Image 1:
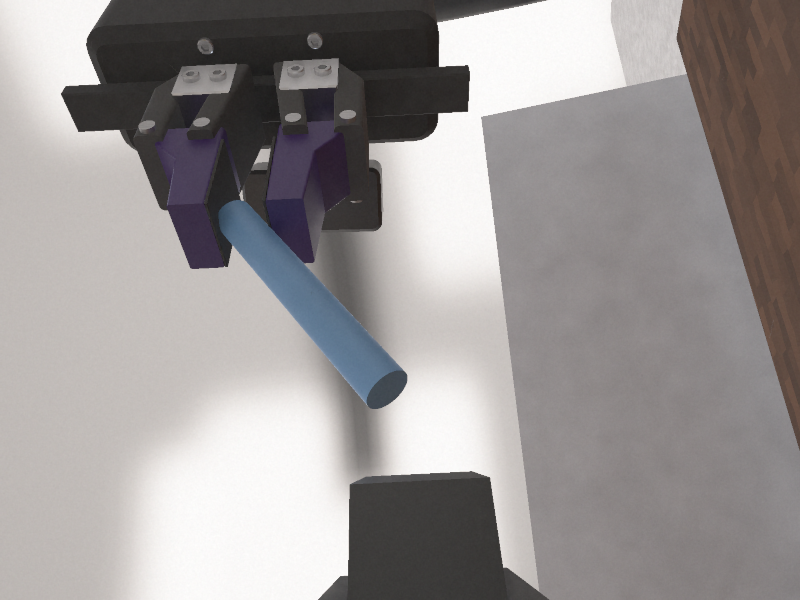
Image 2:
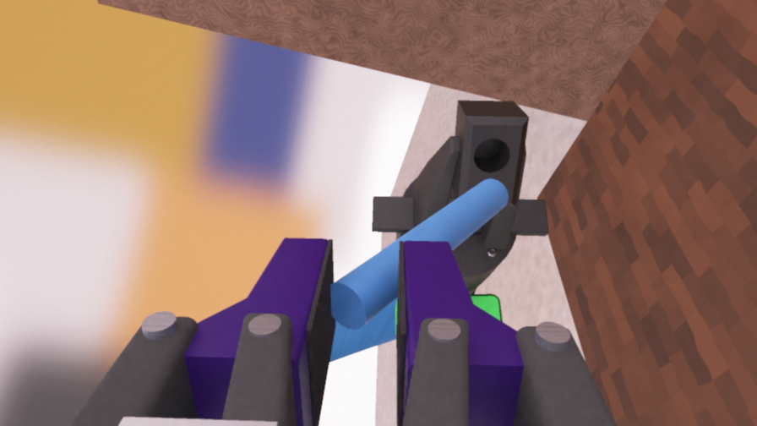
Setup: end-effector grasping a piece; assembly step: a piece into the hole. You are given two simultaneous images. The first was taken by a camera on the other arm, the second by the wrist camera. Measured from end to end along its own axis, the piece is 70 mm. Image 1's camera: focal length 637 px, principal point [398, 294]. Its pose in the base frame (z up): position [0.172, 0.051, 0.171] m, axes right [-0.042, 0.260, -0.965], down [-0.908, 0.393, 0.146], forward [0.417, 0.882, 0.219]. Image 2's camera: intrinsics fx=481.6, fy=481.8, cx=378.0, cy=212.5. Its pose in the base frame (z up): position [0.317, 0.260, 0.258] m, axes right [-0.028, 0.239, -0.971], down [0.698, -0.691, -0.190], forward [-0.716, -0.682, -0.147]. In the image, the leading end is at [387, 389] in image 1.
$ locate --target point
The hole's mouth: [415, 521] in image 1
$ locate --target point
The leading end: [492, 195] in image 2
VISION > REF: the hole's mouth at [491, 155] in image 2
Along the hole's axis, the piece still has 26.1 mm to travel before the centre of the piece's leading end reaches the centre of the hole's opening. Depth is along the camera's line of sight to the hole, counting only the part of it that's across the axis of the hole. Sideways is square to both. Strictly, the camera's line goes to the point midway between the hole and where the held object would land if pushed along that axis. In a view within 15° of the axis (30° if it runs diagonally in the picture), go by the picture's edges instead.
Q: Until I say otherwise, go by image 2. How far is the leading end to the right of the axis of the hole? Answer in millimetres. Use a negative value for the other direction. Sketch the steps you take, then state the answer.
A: Leading end at [492, 195], hole at [491, 155]
Gap along the axis ≈ 26.1 mm
Pushed straight in, it lands at [478, 165]
Its miss has a component of 15.7 px left
Scale that way ≈ 2.94 px/mm
Offset = 15.7 / 2.94 = 5.3 mm
So: -5.3
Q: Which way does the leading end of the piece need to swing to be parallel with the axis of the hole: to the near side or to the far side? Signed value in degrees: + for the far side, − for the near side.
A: -20
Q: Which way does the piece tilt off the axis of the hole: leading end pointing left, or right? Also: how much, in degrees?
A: Right, 28 degrees
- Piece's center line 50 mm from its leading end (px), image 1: [270, 257]
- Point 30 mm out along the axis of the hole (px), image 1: [407, 382]
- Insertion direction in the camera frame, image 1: [0.04, 0.73, -0.68]
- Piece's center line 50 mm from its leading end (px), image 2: [401, 263]
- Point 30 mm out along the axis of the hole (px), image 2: [510, 190]
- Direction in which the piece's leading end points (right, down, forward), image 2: [0.58, -0.34, 0.74]
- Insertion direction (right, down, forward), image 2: [0.03, -0.44, 0.90]
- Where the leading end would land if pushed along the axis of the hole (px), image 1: [391, 514]
